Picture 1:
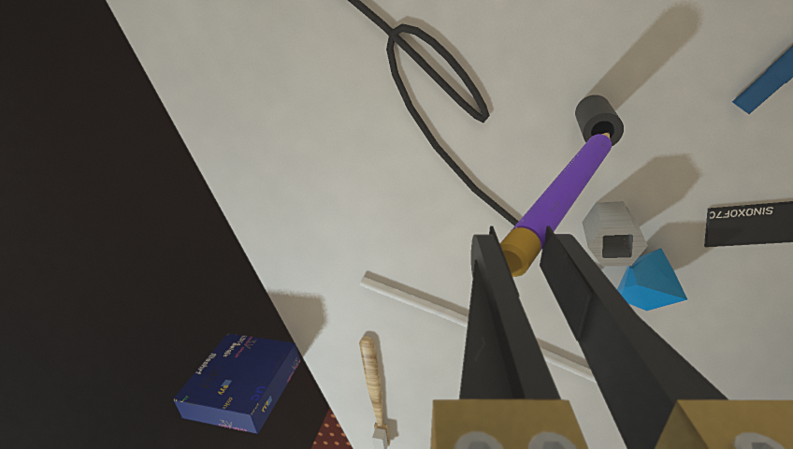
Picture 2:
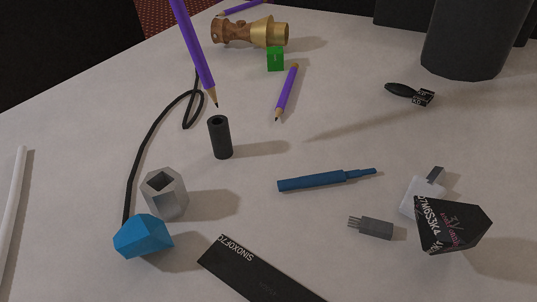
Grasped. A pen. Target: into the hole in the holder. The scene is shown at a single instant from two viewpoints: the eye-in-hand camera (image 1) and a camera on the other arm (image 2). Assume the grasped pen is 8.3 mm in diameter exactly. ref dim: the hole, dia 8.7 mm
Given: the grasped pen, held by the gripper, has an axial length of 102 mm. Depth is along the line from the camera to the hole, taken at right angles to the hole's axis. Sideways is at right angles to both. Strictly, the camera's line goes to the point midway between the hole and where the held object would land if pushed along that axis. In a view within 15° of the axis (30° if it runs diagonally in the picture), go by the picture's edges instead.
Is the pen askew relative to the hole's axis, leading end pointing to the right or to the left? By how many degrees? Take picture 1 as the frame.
right, 17°

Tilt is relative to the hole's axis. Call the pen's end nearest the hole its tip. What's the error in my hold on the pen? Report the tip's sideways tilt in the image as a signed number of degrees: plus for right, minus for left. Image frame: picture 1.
17°

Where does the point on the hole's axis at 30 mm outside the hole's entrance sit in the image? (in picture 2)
(210, 84)

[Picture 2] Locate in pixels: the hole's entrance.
(217, 120)

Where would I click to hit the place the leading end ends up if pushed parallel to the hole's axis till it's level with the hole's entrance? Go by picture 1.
(604, 125)

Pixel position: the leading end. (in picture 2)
(217, 107)

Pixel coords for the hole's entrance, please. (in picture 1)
(603, 131)

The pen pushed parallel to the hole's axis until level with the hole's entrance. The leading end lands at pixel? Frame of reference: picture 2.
(220, 119)

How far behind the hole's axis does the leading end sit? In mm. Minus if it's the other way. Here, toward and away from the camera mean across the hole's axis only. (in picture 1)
-2

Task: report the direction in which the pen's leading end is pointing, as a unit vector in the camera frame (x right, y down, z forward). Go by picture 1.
[0.57, -0.43, 0.71]

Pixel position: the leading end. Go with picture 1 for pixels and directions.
(608, 133)

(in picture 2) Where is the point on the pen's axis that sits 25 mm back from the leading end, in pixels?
(204, 74)

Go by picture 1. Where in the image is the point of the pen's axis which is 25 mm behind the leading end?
(593, 153)

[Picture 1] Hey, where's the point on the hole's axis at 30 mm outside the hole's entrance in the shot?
(616, 157)

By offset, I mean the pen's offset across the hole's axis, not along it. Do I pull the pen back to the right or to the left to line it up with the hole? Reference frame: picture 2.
left

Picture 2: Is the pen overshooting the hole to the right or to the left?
right

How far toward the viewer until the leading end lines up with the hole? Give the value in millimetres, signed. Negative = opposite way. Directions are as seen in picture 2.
1

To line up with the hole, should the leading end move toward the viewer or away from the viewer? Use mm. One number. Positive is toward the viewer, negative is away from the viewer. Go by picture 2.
1

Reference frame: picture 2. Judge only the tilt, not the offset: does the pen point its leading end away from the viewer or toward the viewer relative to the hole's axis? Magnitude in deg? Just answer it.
toward, 17°
